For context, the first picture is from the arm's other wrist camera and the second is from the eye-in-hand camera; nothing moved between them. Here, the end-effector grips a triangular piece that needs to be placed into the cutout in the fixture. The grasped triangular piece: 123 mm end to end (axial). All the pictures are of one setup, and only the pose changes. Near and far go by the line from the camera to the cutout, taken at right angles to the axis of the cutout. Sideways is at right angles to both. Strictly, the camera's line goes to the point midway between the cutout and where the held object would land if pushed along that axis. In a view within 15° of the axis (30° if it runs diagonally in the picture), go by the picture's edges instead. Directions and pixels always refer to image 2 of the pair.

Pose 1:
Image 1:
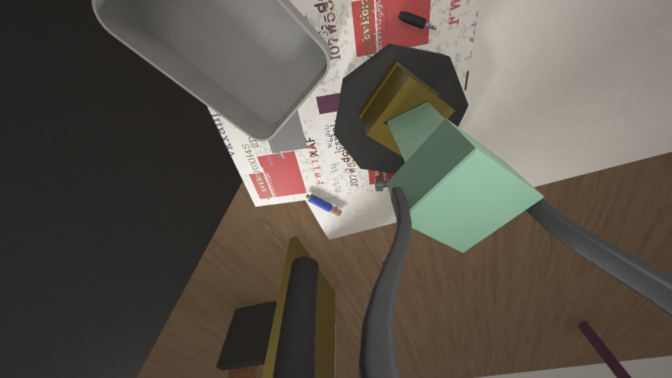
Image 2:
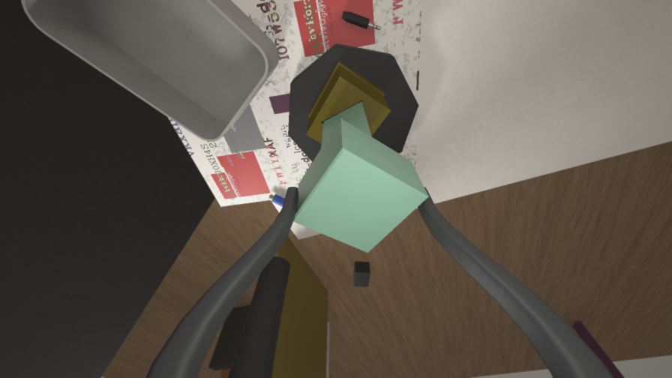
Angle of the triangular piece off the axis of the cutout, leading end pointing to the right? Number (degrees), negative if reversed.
0
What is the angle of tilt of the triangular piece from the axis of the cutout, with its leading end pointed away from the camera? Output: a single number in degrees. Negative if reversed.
0

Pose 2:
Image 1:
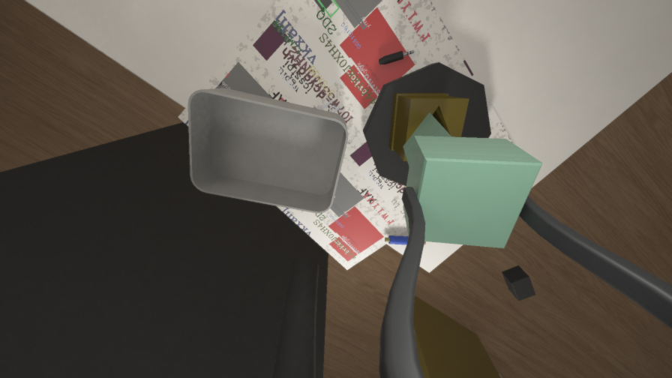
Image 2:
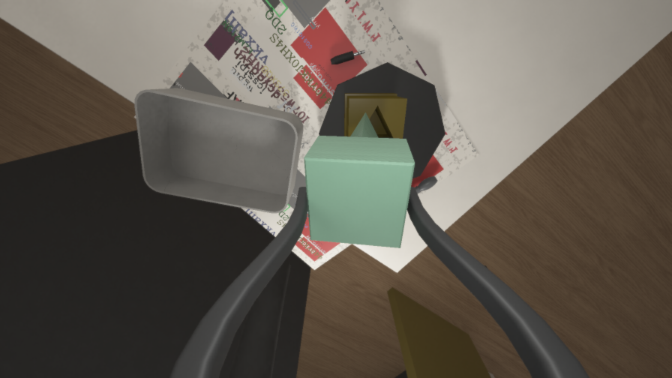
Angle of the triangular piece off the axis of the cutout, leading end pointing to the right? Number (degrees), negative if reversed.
8
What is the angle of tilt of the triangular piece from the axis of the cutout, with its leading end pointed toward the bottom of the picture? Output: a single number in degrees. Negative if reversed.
-5

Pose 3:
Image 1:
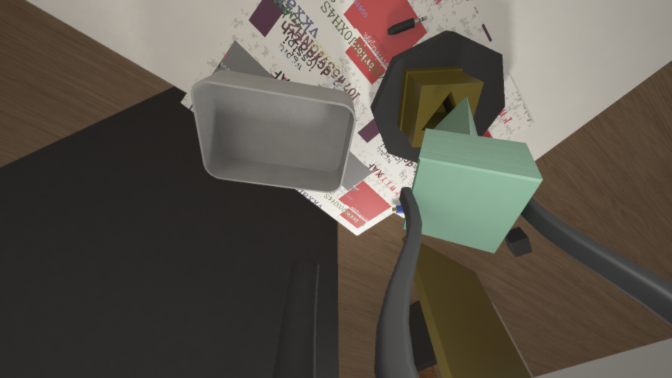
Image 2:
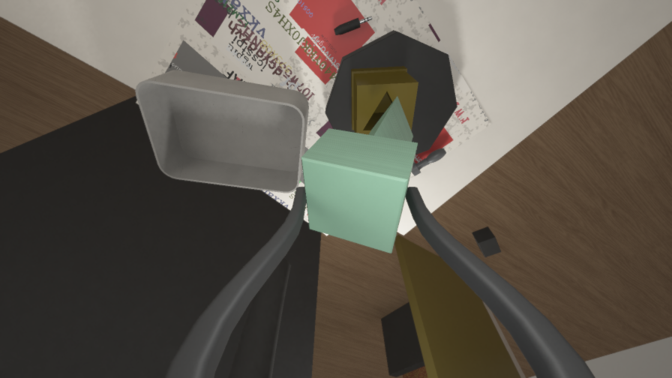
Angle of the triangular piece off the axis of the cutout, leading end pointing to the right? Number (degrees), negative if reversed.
19

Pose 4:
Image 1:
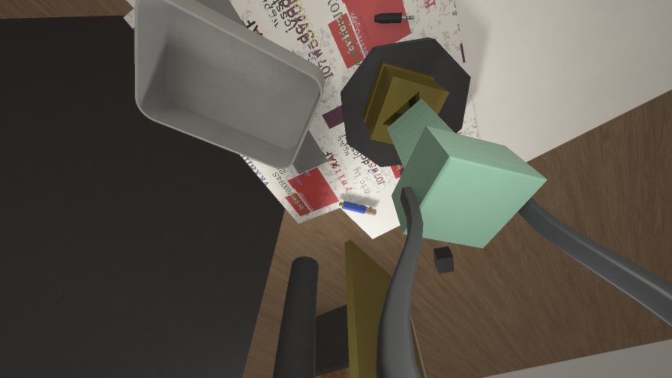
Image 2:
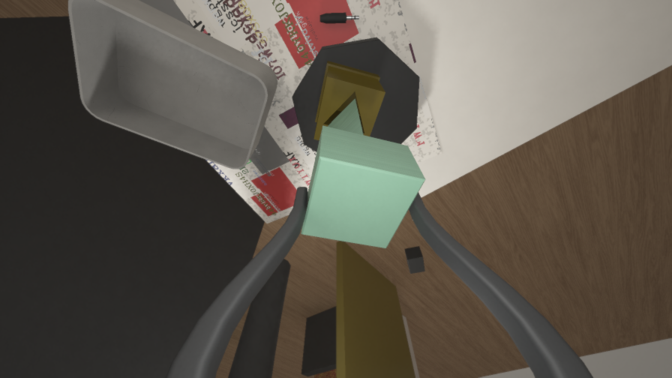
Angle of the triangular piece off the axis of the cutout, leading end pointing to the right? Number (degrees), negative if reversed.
0
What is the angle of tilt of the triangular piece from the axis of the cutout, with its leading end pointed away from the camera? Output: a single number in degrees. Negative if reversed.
0

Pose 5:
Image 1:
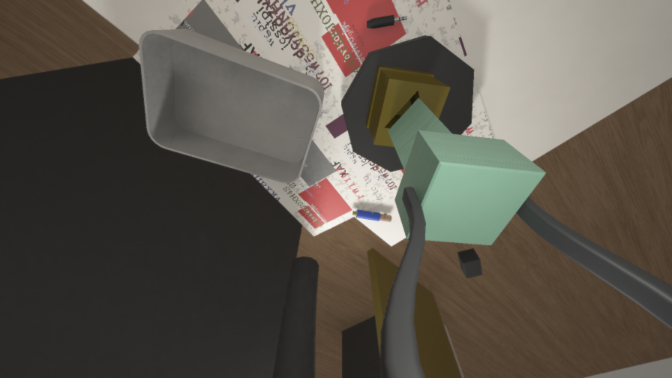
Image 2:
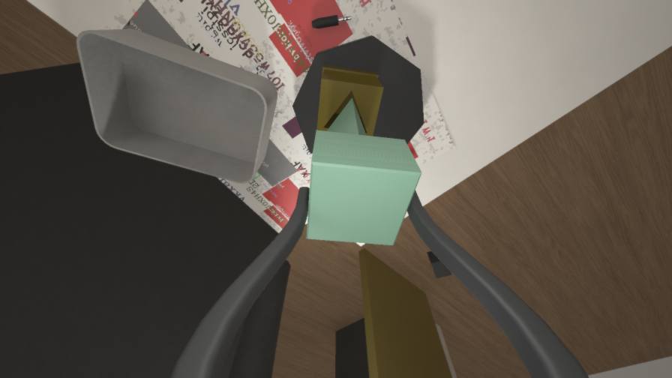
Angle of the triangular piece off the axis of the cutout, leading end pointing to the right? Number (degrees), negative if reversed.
0
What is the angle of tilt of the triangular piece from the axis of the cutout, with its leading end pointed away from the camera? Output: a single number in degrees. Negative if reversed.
-2

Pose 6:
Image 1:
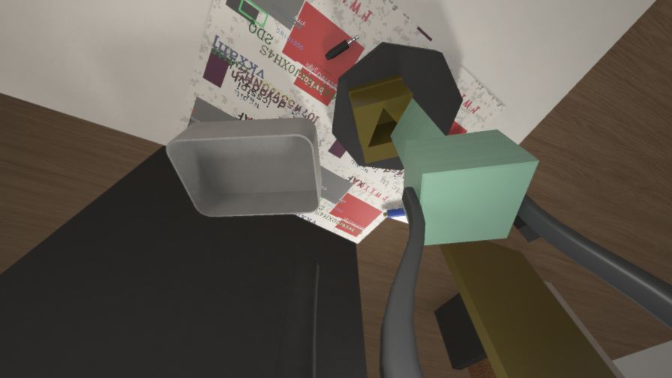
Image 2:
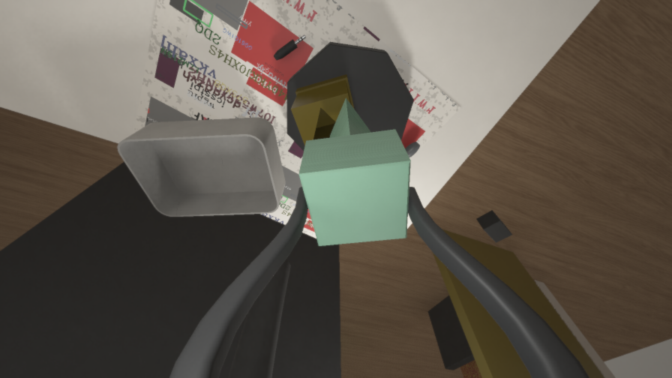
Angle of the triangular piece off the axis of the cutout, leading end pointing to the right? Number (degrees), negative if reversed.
0
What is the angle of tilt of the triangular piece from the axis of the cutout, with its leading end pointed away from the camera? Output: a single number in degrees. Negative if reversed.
0
